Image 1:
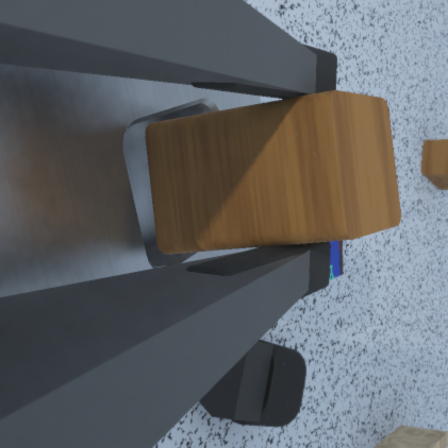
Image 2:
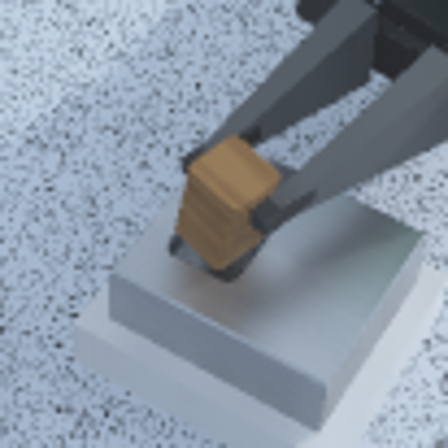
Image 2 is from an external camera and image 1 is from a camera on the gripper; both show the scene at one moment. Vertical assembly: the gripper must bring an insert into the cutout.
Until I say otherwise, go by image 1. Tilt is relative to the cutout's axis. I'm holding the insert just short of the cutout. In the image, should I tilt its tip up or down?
Up

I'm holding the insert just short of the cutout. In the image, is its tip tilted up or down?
Down

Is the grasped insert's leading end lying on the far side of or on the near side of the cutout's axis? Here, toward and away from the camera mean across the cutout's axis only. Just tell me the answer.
Near side

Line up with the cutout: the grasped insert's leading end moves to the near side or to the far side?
Far side

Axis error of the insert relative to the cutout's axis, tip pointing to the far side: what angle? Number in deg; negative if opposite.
2

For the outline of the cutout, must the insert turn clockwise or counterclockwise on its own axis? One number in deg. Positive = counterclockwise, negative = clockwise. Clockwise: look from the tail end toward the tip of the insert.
15

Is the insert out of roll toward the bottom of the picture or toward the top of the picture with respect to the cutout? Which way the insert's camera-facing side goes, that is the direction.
Up

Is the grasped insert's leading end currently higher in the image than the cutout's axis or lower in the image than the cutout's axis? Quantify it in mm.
Lower, 1 mm

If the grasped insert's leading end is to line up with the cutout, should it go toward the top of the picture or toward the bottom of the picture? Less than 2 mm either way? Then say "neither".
neither
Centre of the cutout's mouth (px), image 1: (187, 180)
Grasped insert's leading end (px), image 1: (195, 185)
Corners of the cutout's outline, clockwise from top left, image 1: (122, 129), (214, 99), (237, 221), (155, 274)
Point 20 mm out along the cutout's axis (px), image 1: (280, 180)
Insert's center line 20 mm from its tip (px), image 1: (288, 173)
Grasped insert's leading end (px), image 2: (218, 233)
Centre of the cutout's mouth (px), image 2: (217, 240)
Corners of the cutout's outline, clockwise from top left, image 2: (203, 199), (268, 232), (231, 283), (165, 249)
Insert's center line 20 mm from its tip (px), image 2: (227, 199)
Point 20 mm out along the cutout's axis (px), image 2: (221, 203)
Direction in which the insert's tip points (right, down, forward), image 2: [-0.09, 0.68, 0.73]
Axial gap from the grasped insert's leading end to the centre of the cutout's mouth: 3 mm
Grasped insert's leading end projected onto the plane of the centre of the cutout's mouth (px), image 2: (217, 238)
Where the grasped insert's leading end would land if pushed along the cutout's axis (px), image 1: (183, 185)

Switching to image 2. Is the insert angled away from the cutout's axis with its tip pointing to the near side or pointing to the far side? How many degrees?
Far side, 3 deg

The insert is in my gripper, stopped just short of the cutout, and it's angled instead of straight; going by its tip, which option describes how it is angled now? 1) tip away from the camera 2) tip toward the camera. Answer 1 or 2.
1
